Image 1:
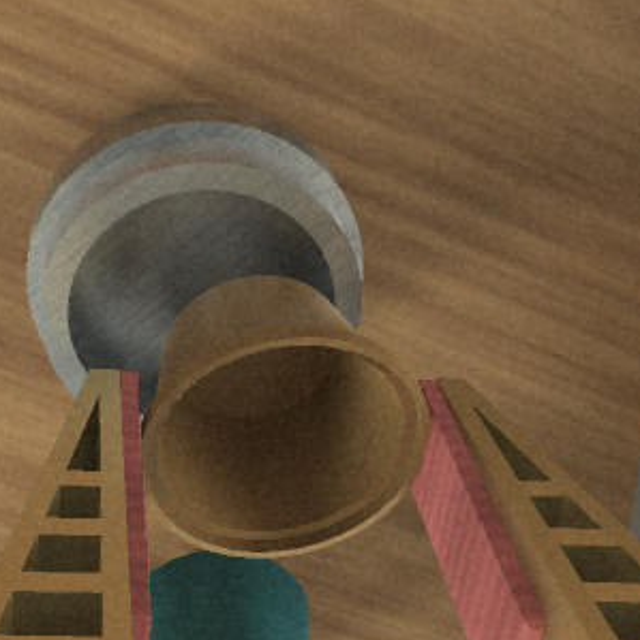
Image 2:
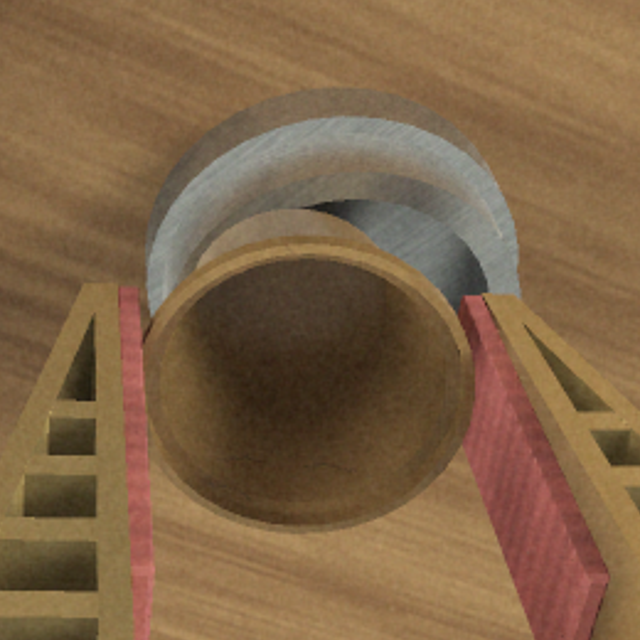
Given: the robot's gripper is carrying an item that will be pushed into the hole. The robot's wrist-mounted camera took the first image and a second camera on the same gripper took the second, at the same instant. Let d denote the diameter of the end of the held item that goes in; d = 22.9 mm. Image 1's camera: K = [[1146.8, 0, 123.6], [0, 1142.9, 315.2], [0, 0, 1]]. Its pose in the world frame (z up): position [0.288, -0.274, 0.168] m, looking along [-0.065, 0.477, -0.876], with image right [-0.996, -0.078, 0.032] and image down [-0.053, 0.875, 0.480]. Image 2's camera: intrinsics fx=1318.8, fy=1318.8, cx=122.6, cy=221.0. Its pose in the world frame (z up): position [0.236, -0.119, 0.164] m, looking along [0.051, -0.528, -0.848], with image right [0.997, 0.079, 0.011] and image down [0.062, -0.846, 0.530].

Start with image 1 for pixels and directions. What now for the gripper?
Swing the item's tail end 7.7 deg to the near side, pivoting on its leading end. Move the item 5.3 mm left and 5.8 mm to the near side. Then slide it straight in.
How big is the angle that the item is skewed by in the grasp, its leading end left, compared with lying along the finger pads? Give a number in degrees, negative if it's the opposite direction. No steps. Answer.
+4.5
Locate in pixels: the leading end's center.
[252, 350]
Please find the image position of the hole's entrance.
[201, 313]
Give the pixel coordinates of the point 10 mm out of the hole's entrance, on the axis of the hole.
[209, 354]
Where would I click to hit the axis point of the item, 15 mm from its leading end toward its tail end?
[276, 429]
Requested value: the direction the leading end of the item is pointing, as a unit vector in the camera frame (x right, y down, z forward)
[-0.09, -0.58, 0.81]
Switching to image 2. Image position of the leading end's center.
[290, 302]
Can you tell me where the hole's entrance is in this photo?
[342, 324]
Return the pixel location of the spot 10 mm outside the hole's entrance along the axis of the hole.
[356, 379]
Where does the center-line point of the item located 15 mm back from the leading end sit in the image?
[300, 372]
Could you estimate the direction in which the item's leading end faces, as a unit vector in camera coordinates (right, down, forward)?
[0.05, -0.42, 0.91]
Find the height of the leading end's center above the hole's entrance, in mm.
1.7 mm
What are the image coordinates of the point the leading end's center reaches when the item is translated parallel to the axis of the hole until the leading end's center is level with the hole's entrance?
[289, 293]
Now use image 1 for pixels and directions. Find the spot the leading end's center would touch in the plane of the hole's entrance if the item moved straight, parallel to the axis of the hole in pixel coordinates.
[250, 343]
